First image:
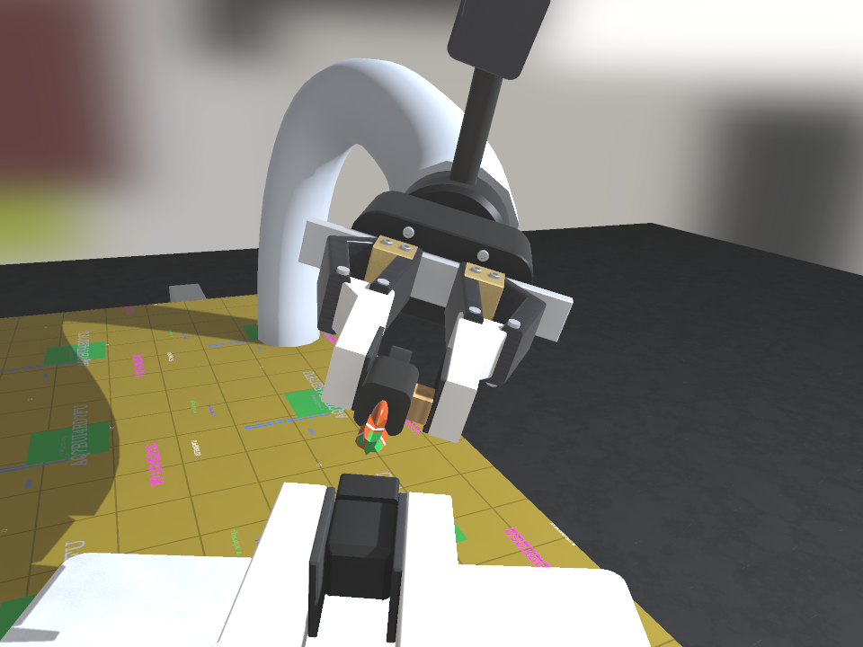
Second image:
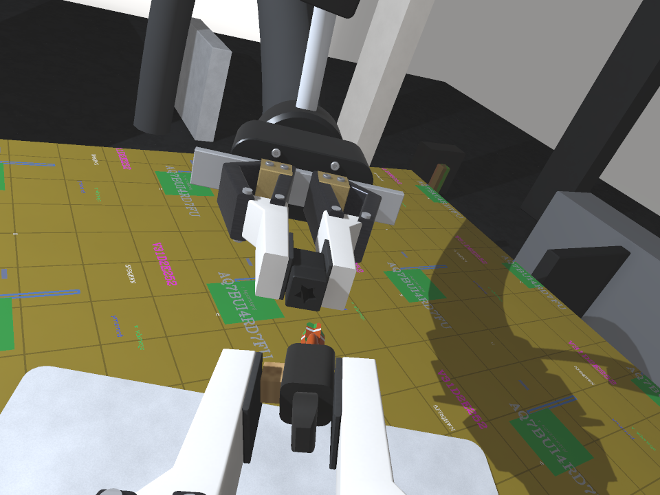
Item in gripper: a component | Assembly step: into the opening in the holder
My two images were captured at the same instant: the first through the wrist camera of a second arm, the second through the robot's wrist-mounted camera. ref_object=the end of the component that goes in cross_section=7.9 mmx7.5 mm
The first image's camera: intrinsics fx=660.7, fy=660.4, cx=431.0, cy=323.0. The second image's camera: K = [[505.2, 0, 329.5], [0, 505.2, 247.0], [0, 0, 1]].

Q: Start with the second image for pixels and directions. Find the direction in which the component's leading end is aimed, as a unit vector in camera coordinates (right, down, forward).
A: [0.03, -0.45, 0.89]
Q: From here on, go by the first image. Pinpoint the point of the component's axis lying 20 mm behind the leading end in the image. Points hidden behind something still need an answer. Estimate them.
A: (382, 407)
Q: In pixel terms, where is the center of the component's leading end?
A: (368, 446)
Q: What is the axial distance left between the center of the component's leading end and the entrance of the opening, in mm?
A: 20.3
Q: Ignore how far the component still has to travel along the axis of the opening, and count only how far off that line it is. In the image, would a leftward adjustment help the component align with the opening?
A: No
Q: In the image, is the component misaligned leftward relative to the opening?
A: Yes
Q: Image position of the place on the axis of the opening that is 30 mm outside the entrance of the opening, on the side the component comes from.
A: (379, 426)
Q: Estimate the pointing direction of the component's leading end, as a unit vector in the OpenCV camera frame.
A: [-0.12, 0.40, -0.91]
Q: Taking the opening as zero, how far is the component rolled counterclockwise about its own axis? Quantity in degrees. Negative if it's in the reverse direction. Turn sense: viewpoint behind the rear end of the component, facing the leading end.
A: 11
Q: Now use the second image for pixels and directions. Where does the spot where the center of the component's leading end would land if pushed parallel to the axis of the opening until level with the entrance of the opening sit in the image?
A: (311, 295)
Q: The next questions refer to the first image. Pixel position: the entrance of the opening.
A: (368, 498)
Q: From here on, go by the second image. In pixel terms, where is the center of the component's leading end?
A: (314, 327)
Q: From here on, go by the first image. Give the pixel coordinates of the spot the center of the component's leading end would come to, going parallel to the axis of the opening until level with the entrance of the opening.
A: (360, 498)
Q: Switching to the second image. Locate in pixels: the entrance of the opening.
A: (306, 294)
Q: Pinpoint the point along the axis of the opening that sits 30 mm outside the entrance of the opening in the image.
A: (309, 344)
